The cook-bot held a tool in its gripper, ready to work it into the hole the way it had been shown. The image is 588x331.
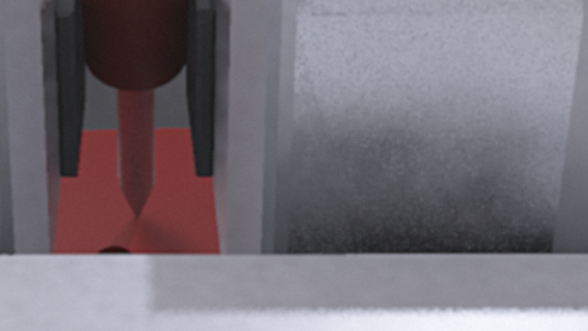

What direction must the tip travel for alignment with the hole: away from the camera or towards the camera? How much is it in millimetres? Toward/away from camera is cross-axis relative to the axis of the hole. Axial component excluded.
6.8 mm towards
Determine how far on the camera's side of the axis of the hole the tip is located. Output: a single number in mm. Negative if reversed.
-6.8
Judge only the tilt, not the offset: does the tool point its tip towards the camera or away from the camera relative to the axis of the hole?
Away
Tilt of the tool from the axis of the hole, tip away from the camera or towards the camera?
Away
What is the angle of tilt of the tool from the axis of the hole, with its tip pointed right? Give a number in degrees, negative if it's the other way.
-0.7
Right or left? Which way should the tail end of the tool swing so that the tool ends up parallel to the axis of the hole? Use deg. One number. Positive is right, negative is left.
-0.7
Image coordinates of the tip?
(137, 215)
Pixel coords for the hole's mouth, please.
(114, 259)
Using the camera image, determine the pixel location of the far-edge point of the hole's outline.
(113, 245)
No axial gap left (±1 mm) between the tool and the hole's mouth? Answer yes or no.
Yes
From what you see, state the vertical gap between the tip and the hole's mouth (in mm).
0.2
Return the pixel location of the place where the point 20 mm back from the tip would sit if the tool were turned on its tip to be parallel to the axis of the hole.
(132, 76)
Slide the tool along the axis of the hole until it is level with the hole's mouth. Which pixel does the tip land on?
(137, 216)
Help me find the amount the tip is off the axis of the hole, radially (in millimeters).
7.4
